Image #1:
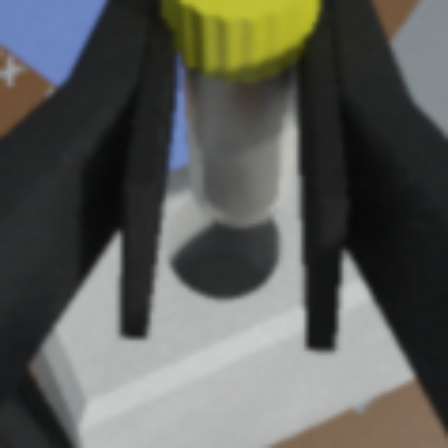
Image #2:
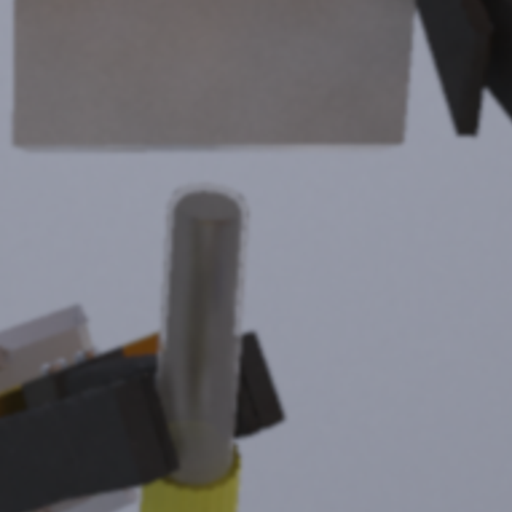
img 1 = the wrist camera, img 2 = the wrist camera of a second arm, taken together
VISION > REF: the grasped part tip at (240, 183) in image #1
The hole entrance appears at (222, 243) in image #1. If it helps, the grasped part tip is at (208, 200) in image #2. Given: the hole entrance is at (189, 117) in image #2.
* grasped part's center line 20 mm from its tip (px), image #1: (240, 99)
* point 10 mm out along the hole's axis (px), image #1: (224, 210)
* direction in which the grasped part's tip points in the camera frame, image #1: [0.06, 0.55, 0.83]
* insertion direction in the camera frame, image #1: [0.03, 0.53, 0.85]
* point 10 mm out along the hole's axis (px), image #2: (186, 188)
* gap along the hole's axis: 10.8 mm
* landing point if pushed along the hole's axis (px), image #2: (212, 123)
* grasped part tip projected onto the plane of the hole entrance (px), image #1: (238, 220)
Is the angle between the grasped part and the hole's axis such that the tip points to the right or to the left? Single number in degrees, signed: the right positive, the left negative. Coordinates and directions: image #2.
1
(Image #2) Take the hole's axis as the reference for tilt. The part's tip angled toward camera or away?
away
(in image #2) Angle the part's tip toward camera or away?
toward
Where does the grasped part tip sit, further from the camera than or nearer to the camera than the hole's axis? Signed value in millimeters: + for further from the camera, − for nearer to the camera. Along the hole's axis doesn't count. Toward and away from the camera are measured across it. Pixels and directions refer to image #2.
-1.4
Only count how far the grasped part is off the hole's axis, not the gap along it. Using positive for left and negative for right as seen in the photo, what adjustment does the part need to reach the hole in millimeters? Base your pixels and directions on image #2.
+2.9 mm
